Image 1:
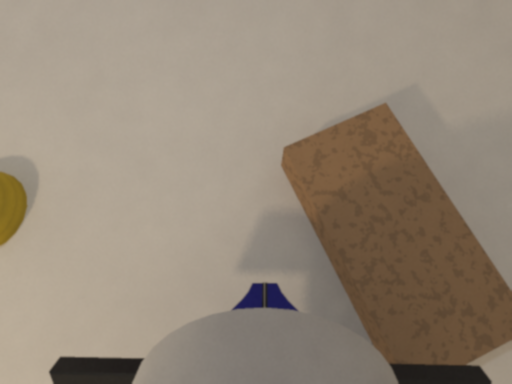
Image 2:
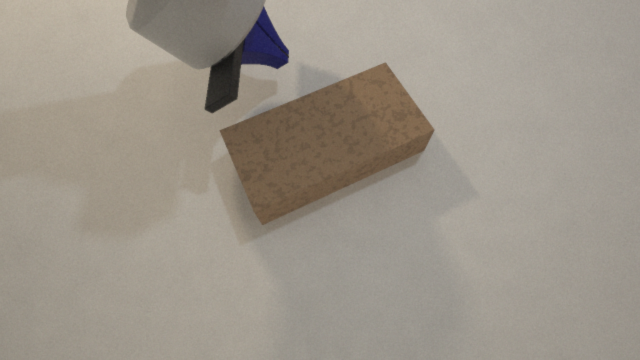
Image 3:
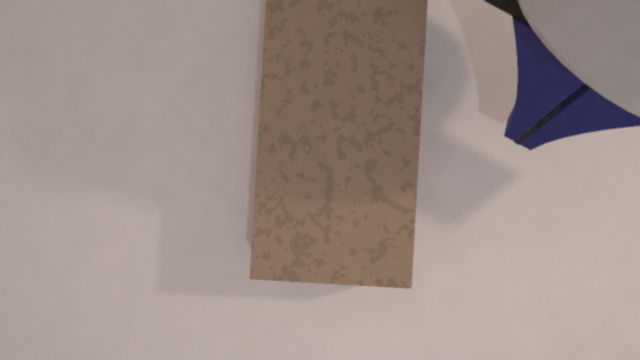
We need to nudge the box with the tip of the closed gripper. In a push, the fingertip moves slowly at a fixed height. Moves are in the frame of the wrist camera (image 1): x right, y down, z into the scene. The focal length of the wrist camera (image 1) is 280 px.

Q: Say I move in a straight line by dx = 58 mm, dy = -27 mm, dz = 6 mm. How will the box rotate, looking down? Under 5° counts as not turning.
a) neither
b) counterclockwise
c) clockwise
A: a

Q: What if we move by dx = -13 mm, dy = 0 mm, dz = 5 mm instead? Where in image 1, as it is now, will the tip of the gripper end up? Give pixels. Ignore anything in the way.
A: (238, 288)

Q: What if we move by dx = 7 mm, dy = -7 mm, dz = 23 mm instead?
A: (276, 265)

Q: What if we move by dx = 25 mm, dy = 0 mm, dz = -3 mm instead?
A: (317, 293)

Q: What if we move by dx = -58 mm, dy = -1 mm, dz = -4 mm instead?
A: (141, 293)

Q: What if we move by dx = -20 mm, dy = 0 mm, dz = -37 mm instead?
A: (211, 329)
